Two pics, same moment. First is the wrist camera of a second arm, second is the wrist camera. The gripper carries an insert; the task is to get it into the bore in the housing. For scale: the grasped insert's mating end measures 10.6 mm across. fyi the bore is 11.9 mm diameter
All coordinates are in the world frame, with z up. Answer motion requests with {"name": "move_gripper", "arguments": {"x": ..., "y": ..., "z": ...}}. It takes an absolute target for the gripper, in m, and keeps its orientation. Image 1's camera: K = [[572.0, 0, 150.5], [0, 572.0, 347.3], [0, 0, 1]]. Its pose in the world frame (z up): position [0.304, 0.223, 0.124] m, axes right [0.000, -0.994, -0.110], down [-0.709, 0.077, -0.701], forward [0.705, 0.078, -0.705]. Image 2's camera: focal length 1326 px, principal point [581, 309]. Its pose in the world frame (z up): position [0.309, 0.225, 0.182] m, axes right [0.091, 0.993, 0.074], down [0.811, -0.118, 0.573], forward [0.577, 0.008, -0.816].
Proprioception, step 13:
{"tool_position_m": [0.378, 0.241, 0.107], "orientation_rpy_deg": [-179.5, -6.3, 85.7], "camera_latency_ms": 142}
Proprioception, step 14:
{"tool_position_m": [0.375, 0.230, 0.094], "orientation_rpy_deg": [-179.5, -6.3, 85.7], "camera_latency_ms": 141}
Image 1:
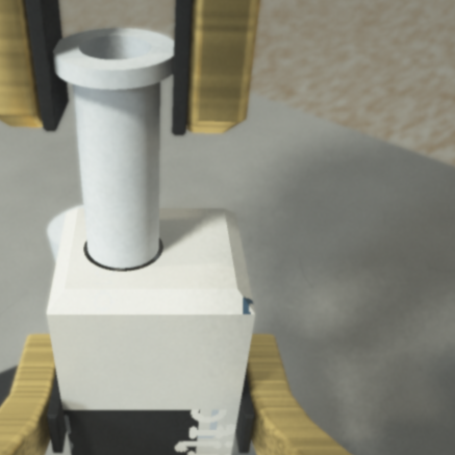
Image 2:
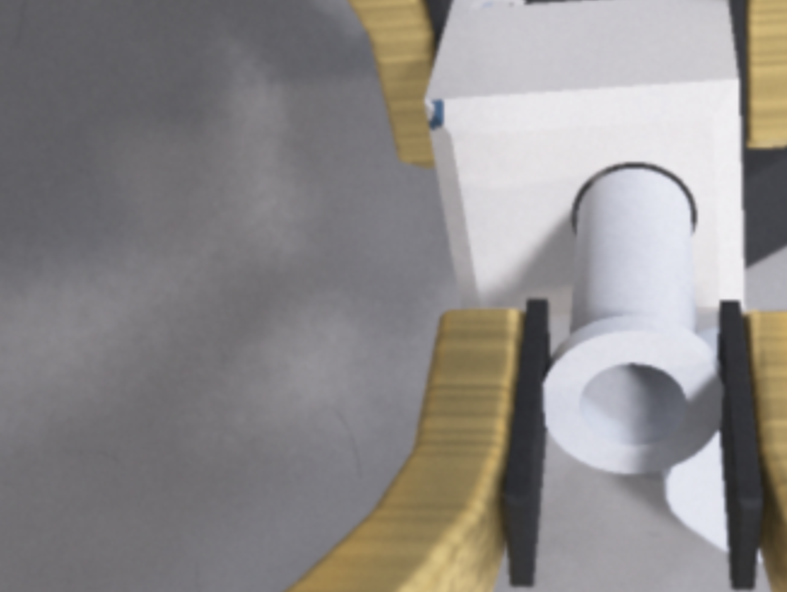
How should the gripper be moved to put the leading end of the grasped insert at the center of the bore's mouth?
{"name": "move_gripper", "arguments": {"x": 0.375, "y": 0.230, "z": 0.094}}

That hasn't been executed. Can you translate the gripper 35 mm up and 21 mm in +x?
{"name": "move_gripper", "arguments": {"x": 0.396, "y": 0.230, "z": 0.129}}
